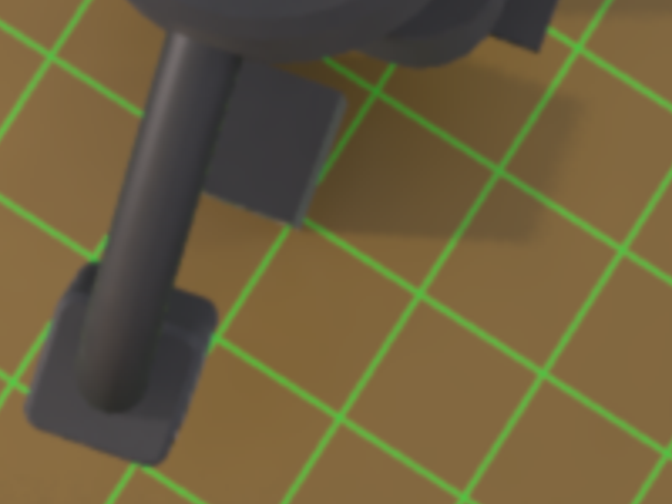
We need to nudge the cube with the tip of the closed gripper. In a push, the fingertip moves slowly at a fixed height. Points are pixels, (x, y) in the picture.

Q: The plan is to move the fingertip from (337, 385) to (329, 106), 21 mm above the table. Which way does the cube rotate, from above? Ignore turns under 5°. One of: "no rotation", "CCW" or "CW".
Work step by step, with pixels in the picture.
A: In the picture, it goes mostly up.
The center of mass is at (255, 138).
The push's line passes right of the center of mass.
Pushing up, right of the center of mass, turns it counterclockwise.
Answer: CCW
